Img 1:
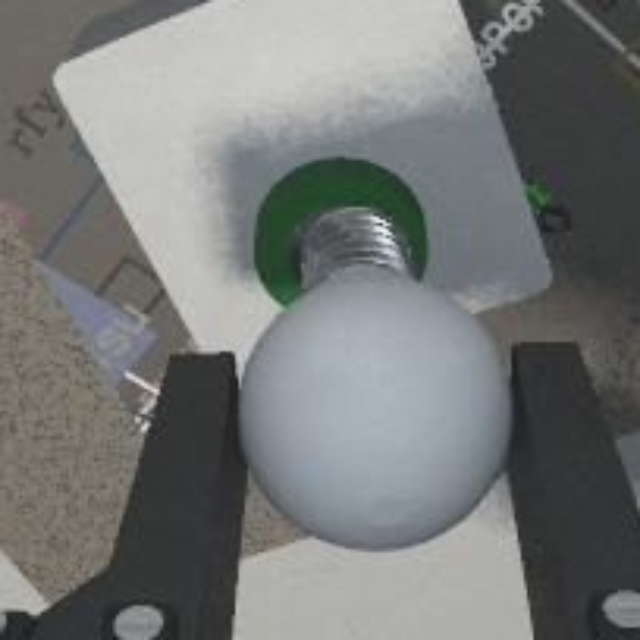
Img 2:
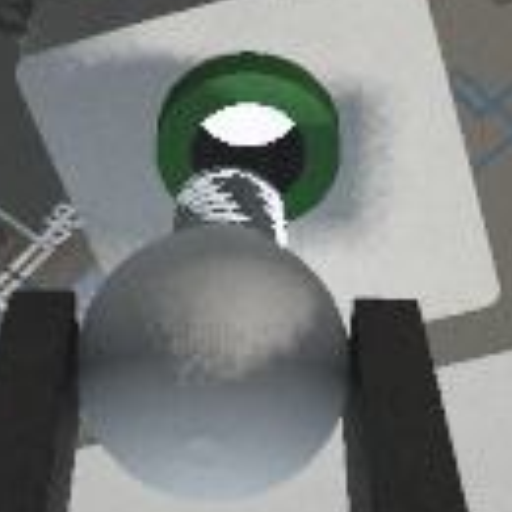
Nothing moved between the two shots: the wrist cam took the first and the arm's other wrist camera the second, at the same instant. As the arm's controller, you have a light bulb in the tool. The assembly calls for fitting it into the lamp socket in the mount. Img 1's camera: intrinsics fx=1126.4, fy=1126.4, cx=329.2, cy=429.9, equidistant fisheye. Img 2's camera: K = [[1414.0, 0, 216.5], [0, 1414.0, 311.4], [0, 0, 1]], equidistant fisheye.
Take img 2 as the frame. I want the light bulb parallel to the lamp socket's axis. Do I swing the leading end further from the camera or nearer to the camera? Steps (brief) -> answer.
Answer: If it were straight, the light bulb would be seen about 34° from end-on
It's seen about 31° from end-on
Its back end leans 34 - 31 = 3° nearer to the camera, so its leading end points further from the camera
=> nearer

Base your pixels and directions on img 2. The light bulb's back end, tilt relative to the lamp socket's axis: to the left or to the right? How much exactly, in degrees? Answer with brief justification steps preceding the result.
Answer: Leading end at [231, 211]
50 mm back along its center line: [205, 425]
If it were straight, that would be at [229, 443]
The difference has a component of 23.3 px to the left
At about 8.23 px/mm, that's 23.3 / 8.23 = 2.8 mm
Its back end leans asin(2.8 / 50) = 3° that way, so its leading end points to the right
=> 3° left

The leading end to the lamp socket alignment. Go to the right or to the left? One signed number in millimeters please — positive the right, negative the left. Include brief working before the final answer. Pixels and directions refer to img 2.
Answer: Leading end at [231, 211], lamp socket at [248, 154]
Gap along the axis ≈ 8.1 mm
Pushed straight in, it lands at [232, 182]
Its miss has a component of 16.3 px to the left
Scale that way ≈ 6.52 px/mm
Offset = 16.3 / 6.52 = 2.5 mm
=> +2.5

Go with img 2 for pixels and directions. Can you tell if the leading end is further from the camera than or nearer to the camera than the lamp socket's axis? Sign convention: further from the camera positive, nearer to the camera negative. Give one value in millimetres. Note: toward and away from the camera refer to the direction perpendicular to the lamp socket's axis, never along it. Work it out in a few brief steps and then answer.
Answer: Img 2: leading end at [231, 211], lamp socket at [248, 154]
Img 1: leading end at [354, 250], lamp socket at [340, 254]
Let g be the gap along the axis, d the offset away from img 2's camera, and s the offset to the right in img 2
s ≈ -2.5 mm
In img 2 it looks 8.5 mm out along the axis: 0.53 g + 0.85 d + 0.01 s = 8.5
In img 1 it looks -0.5 mm out along the axis: 0.5 g - 0.86 d + 0.06 s = -0.5
Solving: g = 8.0 mm, d = 5.0 mm
=> +5.0
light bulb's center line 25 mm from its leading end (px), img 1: [367, 350]
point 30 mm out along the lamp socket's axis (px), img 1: [340, 361]
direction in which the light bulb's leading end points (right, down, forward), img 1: [-0.05, -0.67, 0.74]
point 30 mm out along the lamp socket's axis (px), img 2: [249, 272]
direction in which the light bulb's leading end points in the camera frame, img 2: [0.07, -0.57, 0.82]
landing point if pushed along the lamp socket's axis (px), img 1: [354, 225]

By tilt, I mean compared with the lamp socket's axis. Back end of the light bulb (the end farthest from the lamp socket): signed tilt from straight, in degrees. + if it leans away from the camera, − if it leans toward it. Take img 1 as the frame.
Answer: 3°

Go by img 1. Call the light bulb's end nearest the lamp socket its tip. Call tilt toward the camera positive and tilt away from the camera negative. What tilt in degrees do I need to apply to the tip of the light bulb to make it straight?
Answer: -3°
